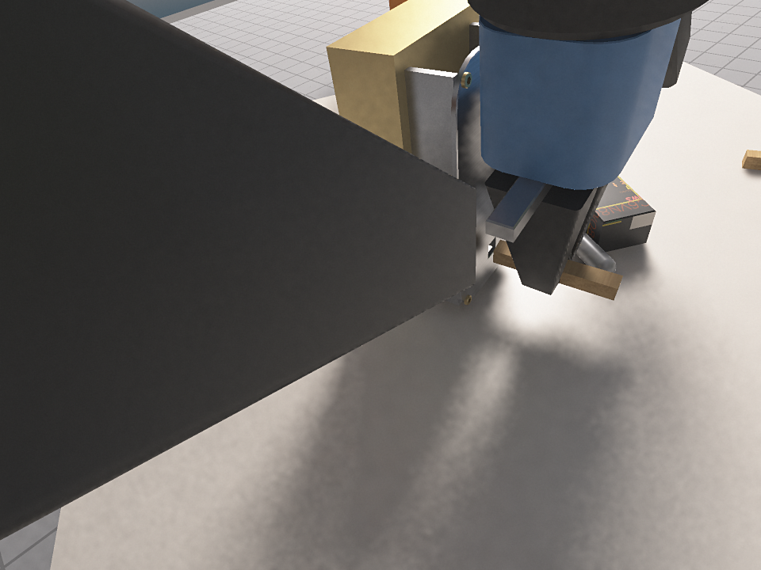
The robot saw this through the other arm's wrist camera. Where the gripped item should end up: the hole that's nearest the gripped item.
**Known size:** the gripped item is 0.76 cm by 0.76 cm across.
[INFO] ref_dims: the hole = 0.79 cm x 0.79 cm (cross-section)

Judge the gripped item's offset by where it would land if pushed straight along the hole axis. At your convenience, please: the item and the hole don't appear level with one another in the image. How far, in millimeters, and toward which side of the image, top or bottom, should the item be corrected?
Toward the top, 1.0 mm
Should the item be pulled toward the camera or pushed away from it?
pushed
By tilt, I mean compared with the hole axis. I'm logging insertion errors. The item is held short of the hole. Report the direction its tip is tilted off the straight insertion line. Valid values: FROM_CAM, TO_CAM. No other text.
TO_CAM
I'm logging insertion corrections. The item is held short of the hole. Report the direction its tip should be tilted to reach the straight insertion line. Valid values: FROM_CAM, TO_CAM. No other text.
FROM_CAM
